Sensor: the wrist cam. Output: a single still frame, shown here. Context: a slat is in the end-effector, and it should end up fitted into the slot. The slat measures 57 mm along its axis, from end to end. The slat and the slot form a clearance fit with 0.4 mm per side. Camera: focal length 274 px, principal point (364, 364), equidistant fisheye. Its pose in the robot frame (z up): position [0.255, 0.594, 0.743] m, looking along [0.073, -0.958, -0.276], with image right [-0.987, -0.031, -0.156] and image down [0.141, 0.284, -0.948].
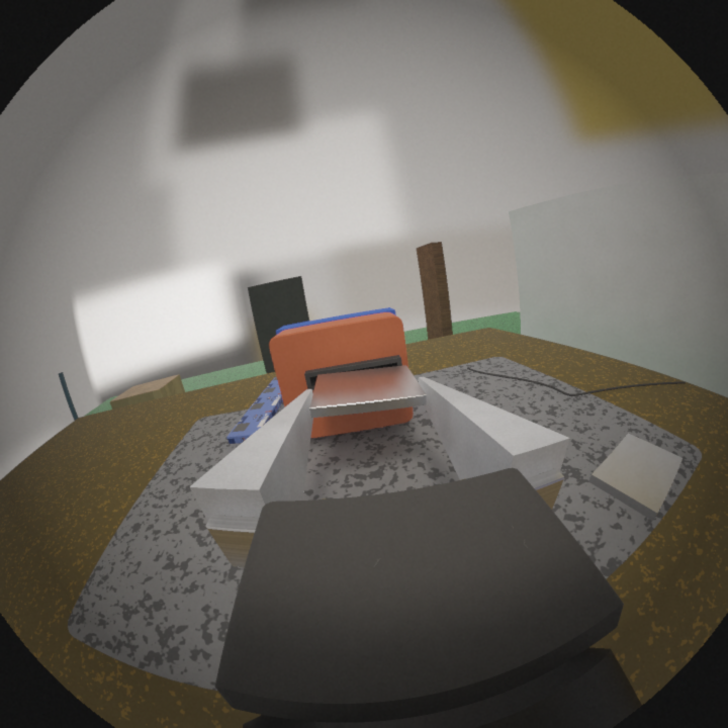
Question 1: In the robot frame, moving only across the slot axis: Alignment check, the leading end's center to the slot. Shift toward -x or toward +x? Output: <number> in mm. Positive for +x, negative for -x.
6.6
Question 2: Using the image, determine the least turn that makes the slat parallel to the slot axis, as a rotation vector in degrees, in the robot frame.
[2, 0, 0]
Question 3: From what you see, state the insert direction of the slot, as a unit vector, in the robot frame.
[0.10, -1.00, 0.00]
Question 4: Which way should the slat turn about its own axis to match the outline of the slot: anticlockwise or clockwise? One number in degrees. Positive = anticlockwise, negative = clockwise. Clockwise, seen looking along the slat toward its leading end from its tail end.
4
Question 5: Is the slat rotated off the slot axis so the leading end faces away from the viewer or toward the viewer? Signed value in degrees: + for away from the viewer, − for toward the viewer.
-2
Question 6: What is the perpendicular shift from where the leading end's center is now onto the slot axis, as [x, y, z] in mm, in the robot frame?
[6.6, 0.6, 0.1]
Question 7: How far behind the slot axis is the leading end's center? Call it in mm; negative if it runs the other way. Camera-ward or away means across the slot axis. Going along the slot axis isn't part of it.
-0.1
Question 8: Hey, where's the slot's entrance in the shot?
(354, 374)
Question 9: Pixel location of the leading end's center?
(362, 374)
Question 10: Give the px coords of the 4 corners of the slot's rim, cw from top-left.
(309, 377), (397, 362), (398, 371), (311, 386)
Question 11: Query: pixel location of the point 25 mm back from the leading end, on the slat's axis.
(365, 386)
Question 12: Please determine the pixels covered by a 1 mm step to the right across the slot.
1.3
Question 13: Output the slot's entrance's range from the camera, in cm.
21.4 cm
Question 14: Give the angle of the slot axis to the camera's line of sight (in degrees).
18
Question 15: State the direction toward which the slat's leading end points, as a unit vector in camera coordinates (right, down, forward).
[-0.07, -0.30, 0.95]
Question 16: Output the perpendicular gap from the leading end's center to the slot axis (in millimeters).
6.7
